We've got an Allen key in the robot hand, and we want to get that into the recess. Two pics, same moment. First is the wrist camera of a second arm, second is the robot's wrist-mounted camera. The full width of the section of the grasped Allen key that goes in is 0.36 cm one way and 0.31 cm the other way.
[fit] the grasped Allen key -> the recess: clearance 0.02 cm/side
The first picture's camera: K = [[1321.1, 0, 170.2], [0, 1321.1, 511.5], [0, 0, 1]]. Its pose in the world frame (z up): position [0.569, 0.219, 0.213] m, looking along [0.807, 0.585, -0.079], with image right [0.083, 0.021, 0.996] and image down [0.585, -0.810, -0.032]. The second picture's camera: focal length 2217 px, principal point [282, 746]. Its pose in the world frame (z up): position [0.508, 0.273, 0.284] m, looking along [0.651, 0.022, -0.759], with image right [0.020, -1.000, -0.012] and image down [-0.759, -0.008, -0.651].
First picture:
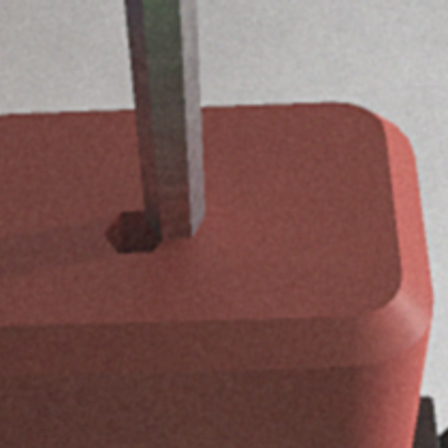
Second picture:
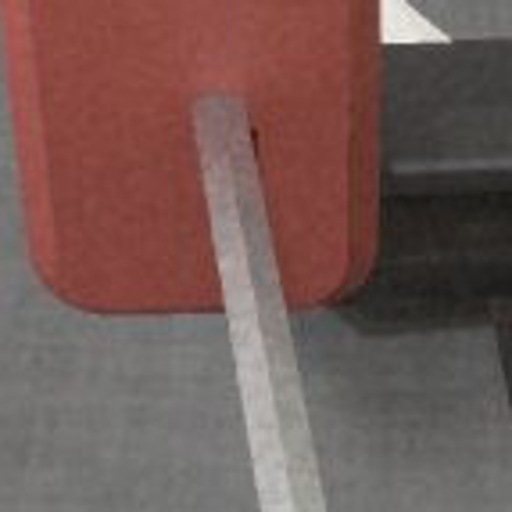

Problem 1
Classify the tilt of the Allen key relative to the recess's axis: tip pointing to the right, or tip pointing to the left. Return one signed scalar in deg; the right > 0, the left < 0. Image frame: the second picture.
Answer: -6
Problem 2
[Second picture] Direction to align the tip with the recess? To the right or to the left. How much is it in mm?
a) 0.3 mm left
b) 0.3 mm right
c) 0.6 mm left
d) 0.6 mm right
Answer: d
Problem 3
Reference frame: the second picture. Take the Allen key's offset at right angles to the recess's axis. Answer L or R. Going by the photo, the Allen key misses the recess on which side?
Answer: L
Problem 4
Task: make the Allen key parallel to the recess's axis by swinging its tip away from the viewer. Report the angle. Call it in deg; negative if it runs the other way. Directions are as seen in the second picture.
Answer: -1
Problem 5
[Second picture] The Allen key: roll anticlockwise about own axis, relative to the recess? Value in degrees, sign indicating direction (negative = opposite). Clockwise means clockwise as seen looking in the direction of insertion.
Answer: +5
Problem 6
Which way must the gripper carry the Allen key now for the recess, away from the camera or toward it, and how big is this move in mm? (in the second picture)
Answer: Away from the camera, 2.4 mm.
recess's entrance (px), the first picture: [136, 231]
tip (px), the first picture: [175, 220]
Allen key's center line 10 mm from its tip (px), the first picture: [166, 97]
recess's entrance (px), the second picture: [228, 146]
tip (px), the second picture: [218, 114]
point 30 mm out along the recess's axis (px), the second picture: [230, 471]
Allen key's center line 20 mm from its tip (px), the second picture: [256, 314]
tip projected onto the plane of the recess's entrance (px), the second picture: [218, 111]
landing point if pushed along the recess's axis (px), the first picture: [175, 224]
